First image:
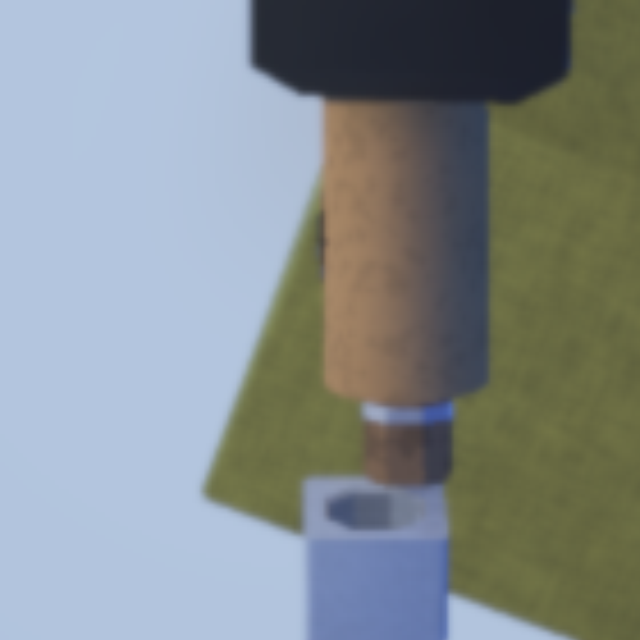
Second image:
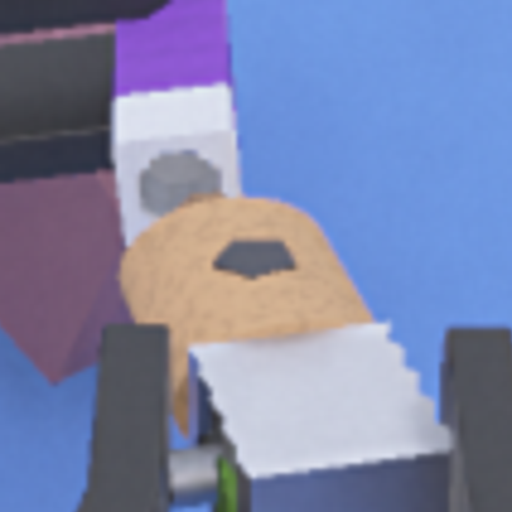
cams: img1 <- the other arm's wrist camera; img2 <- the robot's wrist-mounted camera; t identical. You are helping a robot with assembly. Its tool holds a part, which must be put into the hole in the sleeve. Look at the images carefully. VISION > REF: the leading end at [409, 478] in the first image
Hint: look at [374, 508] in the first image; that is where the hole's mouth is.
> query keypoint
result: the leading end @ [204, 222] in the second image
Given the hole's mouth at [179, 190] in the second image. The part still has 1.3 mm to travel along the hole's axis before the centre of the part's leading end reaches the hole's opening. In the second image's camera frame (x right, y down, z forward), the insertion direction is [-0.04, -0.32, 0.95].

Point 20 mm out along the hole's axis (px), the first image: [377, 197]
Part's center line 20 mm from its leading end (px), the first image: [405, 156]
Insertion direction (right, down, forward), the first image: [0.00, 0.96, 0.29]
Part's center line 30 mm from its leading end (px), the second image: [313, 446]
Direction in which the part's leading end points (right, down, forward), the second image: [-0.24, -0.27, 0.93]
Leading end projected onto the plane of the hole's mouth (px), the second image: [203, 214]
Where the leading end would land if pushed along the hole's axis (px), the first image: [408, 497]
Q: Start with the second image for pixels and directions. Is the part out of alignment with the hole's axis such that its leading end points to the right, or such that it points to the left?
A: Left
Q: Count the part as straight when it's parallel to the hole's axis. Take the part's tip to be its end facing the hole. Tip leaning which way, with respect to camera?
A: Away from the camera.
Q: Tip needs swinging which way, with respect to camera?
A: Toward the camera.
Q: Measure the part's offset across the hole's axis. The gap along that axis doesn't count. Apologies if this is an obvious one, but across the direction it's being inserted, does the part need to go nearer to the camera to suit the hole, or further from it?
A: nearer
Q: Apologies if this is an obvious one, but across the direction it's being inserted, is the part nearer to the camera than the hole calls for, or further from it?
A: further
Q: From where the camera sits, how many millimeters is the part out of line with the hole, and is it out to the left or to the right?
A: 2 mm, to the right
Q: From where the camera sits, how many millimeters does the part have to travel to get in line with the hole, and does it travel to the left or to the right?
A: 2 mm, to the left
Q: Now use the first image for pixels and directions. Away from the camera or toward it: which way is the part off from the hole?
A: away
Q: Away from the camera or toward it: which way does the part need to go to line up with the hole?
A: toward
